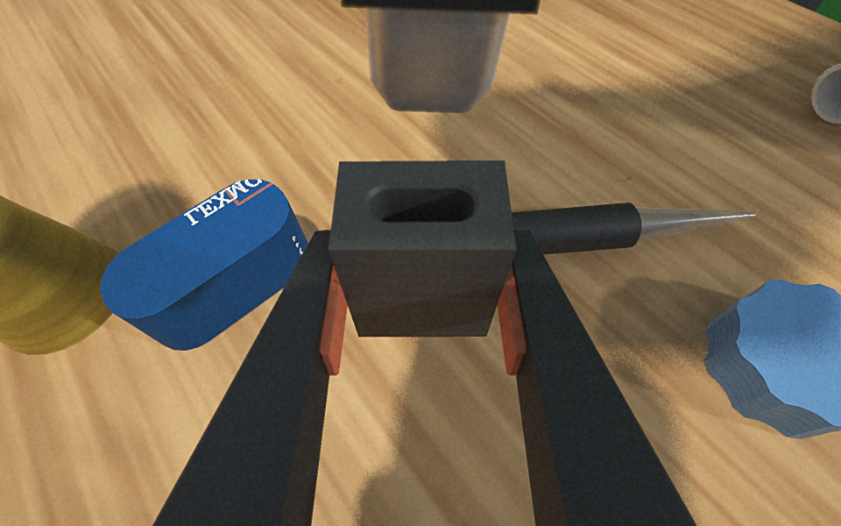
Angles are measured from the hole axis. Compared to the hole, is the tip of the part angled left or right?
Left.
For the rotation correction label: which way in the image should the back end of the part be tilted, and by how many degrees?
Left, 3°
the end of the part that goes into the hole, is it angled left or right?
left
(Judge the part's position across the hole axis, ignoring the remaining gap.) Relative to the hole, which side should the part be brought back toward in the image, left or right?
Left
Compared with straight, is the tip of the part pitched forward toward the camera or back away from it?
The tip is pitched back away from the camera.
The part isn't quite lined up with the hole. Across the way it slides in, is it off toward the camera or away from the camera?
away
